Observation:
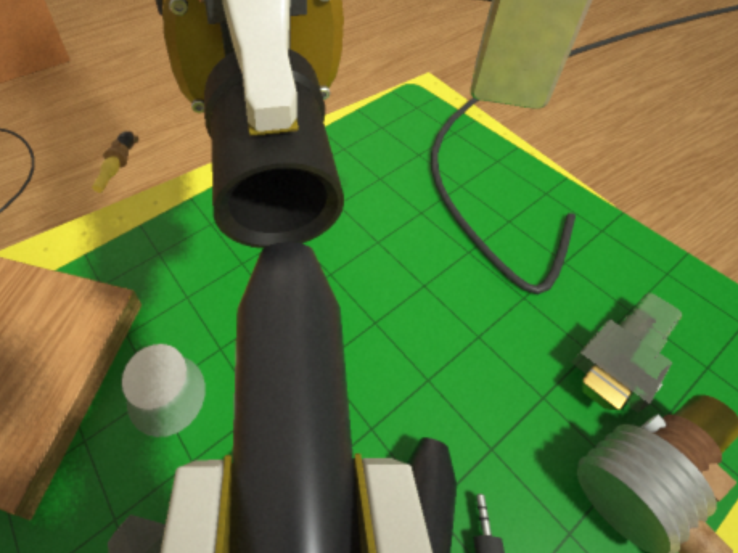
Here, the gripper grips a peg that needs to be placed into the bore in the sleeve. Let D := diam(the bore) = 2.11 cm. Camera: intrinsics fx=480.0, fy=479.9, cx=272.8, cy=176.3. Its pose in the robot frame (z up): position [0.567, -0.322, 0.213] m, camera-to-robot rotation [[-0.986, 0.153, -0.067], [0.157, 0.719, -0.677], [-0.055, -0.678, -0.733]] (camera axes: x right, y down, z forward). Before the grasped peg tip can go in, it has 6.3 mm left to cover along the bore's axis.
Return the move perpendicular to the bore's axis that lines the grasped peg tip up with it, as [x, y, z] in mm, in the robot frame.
[0.6, -0.1, 6.8]
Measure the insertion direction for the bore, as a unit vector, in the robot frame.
[-0.05, -1.00, -0.01]
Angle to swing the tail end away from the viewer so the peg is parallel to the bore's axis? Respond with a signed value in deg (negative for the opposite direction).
-12
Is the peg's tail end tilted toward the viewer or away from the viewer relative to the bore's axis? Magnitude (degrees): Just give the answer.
away, 12 degrees
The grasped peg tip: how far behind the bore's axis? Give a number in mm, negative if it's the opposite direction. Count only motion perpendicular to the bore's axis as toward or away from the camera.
+6.8
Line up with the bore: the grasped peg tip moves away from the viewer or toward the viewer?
toward
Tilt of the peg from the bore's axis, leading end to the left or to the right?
right
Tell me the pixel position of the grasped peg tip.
[287, 253]
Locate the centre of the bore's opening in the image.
[279, 210]
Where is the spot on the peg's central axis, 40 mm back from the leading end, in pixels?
[293, 476]
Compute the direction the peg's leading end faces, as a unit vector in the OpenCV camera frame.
[-0.01, -0.85, 0.52]
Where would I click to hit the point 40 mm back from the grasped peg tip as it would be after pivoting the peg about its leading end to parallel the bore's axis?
[319, 468]
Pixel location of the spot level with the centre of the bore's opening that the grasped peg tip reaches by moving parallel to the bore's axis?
[283, 229]
